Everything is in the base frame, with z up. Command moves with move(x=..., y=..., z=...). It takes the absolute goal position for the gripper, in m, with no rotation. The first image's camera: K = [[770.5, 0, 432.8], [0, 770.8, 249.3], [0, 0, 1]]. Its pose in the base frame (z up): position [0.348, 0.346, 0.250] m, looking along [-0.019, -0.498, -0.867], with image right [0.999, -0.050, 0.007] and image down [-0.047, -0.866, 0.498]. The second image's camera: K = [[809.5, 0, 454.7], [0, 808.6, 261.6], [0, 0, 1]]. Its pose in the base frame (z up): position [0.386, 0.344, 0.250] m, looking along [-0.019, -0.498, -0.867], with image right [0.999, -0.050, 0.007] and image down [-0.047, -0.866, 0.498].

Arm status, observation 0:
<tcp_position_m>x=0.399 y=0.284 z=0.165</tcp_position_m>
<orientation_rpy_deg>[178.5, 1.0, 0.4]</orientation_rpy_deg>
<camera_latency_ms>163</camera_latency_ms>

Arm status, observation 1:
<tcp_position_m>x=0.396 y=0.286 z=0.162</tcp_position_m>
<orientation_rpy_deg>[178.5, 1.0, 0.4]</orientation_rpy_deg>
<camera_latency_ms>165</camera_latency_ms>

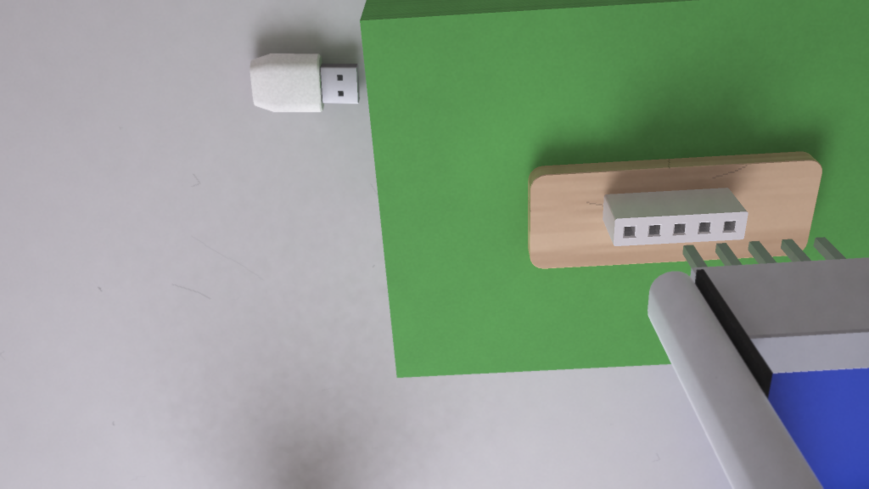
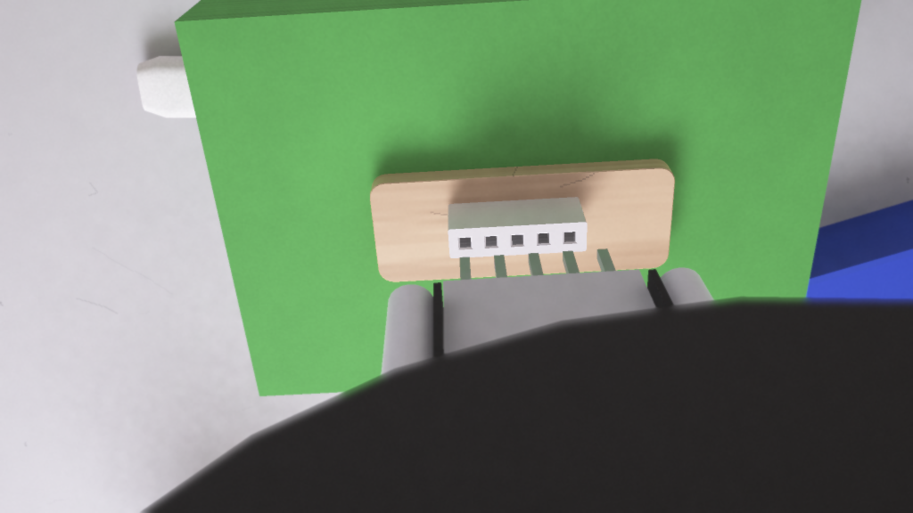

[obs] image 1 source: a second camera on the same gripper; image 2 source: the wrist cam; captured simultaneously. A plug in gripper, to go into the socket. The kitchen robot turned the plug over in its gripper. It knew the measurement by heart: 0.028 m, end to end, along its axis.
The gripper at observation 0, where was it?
x=0.399 y=0.284 z=0.165
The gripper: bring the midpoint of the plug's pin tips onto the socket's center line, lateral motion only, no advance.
move(x=0.396, y=0.270, z=0.162)
